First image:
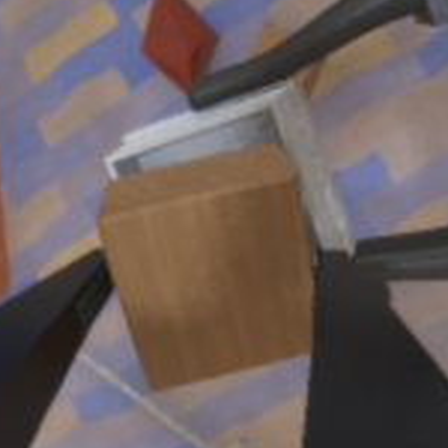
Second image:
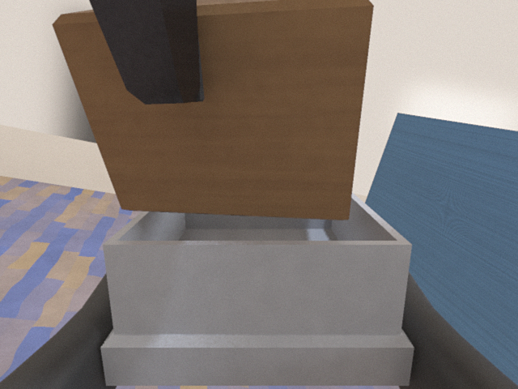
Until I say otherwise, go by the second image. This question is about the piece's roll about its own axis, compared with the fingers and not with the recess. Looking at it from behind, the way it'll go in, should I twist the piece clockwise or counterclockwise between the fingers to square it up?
clockwise
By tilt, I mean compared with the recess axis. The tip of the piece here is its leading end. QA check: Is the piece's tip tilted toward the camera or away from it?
The tip is tilted 19° away from the camera.
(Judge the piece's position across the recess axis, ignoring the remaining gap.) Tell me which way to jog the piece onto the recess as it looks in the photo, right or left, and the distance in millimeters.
Right, 1.7 millimeters
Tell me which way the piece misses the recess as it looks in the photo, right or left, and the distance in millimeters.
Left, 1.7 millimeters
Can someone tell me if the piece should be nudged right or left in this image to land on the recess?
It should be nudged right.
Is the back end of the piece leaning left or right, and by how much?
Left, 4°
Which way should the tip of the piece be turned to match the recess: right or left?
Left
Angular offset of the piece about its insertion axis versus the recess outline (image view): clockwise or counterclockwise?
clockwise
